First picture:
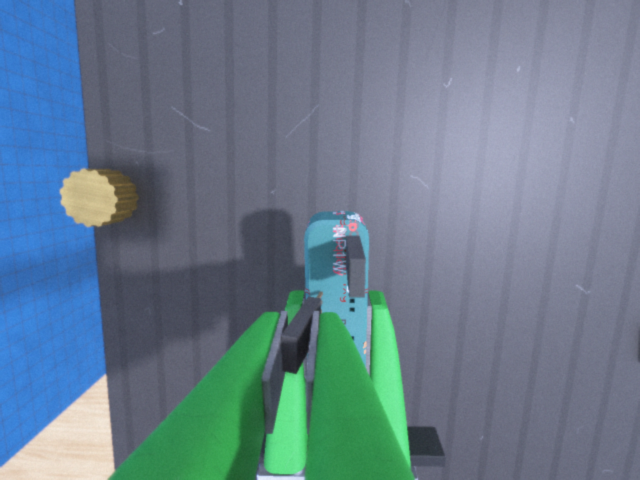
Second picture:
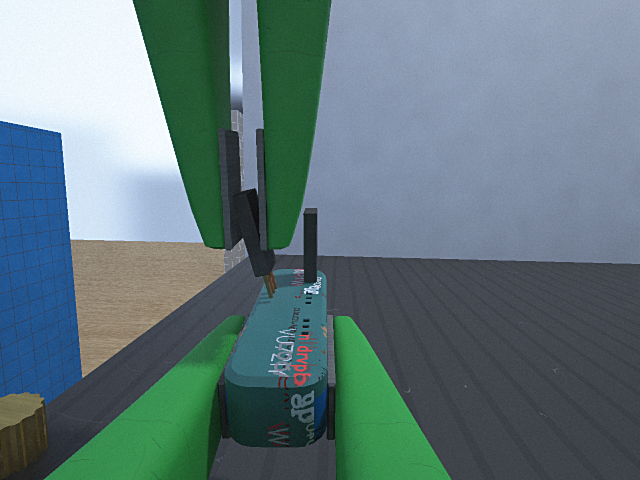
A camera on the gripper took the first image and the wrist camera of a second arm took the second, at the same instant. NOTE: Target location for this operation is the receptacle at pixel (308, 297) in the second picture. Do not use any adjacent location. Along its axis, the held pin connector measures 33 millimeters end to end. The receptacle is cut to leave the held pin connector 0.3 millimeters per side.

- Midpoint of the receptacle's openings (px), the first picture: [352, 301]
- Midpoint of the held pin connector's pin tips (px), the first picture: [321, 301]
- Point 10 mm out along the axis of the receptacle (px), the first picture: [353, 314]
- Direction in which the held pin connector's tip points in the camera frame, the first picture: [0.27, -0.29, 0.92]
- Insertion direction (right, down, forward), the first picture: [0.04, -0.28, 0.96]
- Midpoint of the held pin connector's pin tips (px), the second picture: [273, 292]
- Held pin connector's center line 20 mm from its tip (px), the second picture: [255, 232]
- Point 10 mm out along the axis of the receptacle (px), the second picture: [308, 267]
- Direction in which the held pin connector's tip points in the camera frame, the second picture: [0.24, 0.94, 0.25]
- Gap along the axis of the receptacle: 1.4 mm
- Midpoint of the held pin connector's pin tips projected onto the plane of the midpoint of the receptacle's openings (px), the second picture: [273, 297]
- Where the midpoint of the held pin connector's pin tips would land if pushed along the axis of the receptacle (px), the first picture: [321, 300]
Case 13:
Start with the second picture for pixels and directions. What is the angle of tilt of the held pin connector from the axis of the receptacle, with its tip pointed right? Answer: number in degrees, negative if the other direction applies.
13.7
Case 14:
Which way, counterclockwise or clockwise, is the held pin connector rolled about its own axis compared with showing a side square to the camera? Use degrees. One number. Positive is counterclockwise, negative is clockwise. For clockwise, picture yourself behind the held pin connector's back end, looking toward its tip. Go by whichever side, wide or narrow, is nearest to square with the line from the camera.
-17.3
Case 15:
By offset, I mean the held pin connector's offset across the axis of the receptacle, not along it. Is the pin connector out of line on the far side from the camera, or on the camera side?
On the far side from the camera, 1.4 mm.
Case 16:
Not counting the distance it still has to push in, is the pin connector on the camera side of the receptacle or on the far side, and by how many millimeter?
On the far side, 1.4 mm.
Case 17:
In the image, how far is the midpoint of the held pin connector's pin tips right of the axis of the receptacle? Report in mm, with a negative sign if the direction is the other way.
-10.9
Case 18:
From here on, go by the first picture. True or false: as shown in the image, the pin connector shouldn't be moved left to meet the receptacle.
True
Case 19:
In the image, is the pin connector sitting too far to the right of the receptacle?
No
